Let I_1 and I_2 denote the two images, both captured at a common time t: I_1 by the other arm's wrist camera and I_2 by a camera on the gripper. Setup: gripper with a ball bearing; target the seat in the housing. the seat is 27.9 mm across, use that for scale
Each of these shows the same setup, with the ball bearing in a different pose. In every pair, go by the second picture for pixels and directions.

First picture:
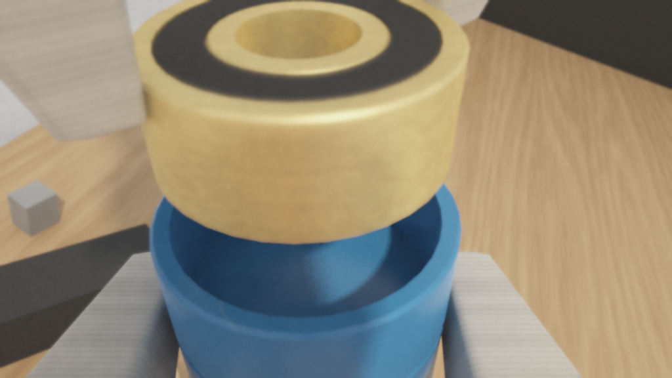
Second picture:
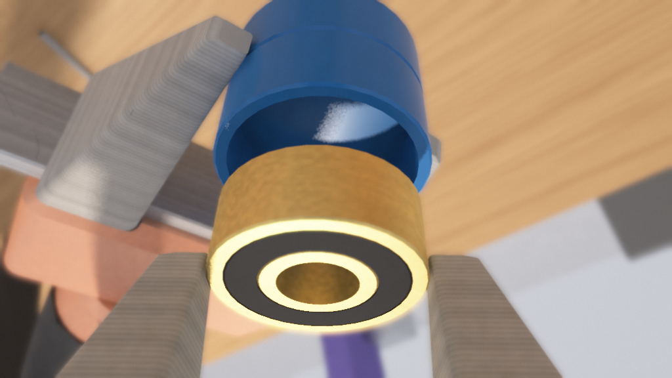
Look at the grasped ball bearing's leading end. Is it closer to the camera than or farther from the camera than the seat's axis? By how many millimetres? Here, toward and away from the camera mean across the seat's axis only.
0.0 mm

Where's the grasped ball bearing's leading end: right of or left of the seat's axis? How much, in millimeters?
0.0 mm
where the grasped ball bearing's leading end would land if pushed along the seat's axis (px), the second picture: (322, 170)
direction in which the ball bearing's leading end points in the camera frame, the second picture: [0.01, -0.77, 0.64]

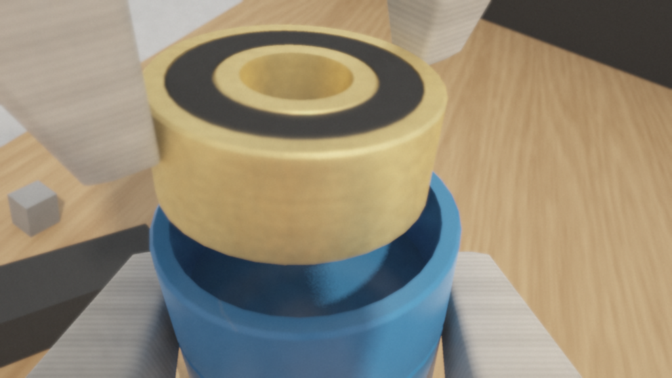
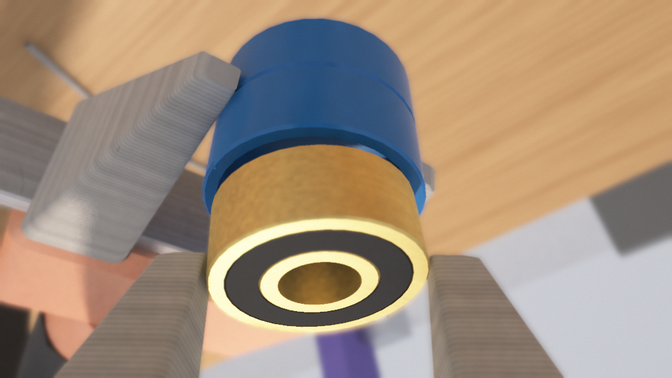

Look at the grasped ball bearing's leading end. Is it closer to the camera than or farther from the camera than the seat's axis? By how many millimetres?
2.2 mm closer
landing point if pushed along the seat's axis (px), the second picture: (314, 196)
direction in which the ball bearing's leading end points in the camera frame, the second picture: [-0.09, -0.76, 0.64]

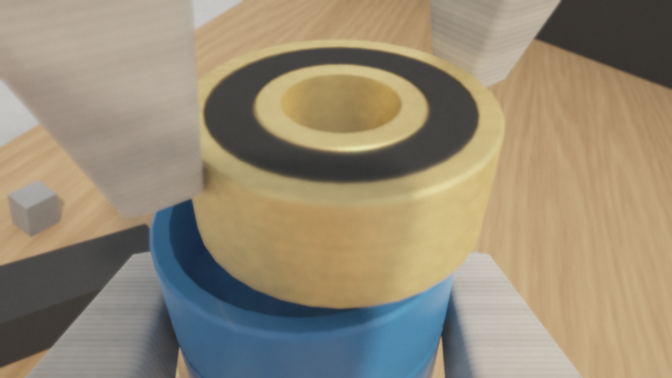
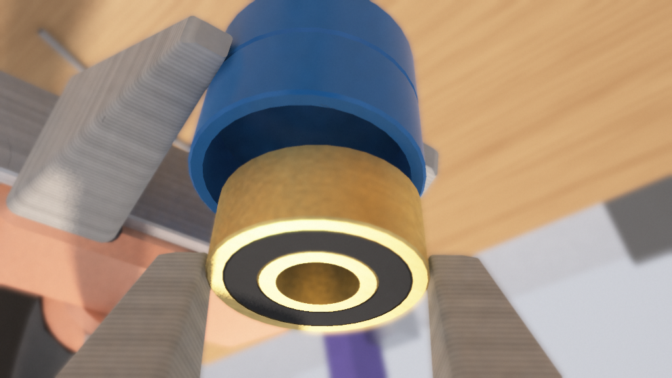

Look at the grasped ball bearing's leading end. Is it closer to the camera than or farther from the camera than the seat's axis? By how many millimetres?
3.1 mm farther

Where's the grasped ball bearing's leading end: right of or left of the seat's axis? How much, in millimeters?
2.1 mm right
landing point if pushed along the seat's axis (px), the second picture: (321, 199)
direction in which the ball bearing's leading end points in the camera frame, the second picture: [0.01, -0.77, 0.64]
